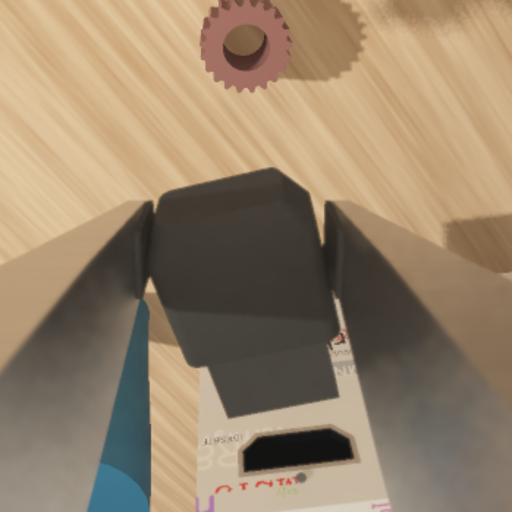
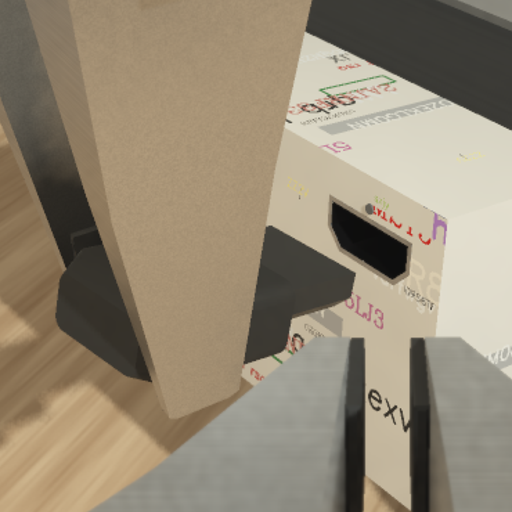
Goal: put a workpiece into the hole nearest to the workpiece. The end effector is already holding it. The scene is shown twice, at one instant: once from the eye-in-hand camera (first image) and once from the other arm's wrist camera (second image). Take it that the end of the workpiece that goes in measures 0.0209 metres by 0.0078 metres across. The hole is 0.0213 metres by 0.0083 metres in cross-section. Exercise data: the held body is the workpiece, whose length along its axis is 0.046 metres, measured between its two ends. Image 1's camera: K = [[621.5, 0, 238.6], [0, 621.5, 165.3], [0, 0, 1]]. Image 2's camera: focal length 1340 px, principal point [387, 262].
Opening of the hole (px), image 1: [296, 448]
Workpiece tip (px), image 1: [281, 391]
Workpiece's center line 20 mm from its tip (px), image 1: [257, 316]
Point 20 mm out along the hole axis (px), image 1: [287, 368]
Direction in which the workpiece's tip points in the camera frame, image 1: [0.24, 0.83, 0.51]
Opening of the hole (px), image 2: [367, 243]
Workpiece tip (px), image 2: [309, 268]
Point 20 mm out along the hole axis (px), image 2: [278, 272]
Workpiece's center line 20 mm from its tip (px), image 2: [224, 290]
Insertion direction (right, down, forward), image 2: [0.76, -0.26, 0.60]
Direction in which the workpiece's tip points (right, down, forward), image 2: [0.65, -0.18, 0.74]
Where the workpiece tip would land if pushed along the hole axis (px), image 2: [373, 247]
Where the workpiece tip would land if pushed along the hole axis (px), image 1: [288, 448]
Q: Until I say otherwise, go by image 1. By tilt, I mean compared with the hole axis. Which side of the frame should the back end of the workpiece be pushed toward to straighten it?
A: Right
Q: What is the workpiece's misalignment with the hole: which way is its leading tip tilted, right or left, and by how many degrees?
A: Right, 7 degrees
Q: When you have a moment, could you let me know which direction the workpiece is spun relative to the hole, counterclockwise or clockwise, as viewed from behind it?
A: Clockwise
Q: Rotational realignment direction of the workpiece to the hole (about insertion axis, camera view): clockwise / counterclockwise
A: counterclockwise
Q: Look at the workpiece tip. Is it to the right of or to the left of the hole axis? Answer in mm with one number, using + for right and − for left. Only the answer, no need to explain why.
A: -1.5
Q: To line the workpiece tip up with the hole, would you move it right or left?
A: Right
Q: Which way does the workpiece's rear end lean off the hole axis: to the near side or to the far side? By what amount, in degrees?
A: 8 degrees to the near side
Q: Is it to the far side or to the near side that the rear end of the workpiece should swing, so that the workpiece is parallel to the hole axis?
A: Far side
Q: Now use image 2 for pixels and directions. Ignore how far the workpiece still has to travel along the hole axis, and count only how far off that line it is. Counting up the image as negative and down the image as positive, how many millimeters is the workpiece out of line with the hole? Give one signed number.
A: +1.1 mm
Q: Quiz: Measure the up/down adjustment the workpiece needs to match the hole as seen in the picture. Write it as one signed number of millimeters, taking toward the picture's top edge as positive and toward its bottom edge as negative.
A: +1.1 mm
